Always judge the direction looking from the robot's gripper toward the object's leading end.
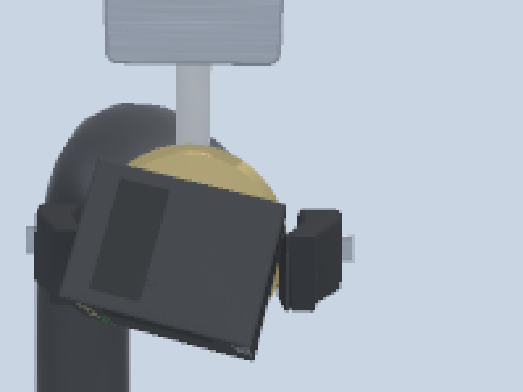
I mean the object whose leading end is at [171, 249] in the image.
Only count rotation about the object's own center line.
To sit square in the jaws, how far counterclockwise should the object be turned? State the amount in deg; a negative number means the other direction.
-13
